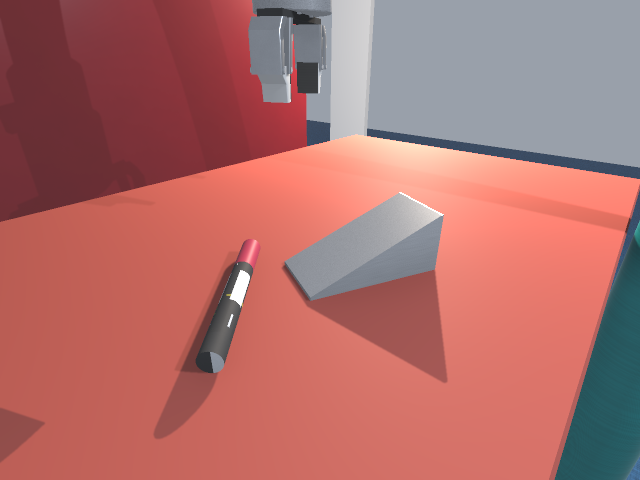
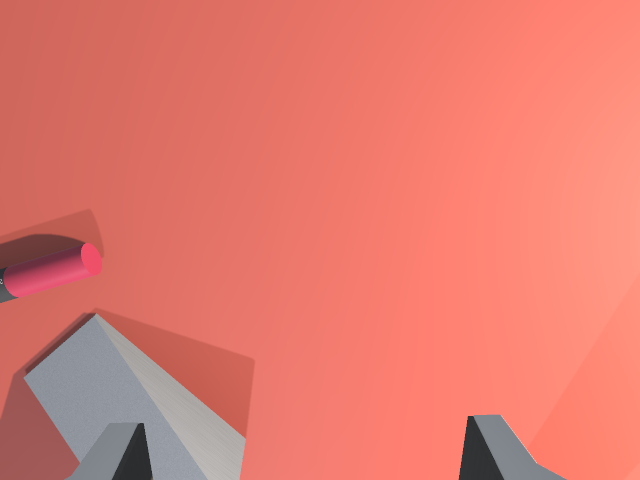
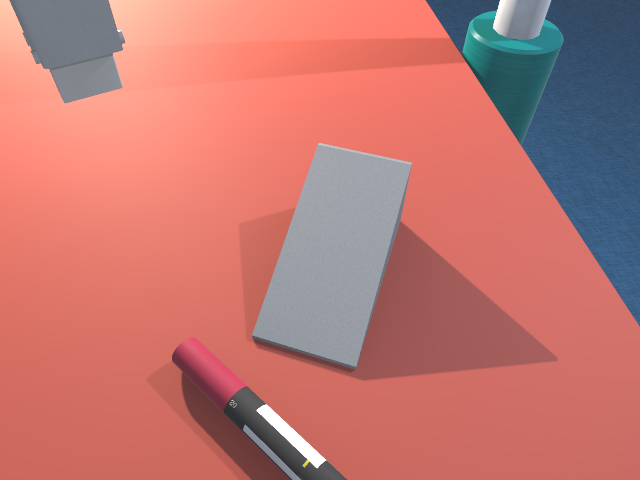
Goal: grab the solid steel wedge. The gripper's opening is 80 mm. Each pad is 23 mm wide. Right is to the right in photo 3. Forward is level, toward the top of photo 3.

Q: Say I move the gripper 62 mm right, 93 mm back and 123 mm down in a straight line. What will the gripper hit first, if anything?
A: The marker
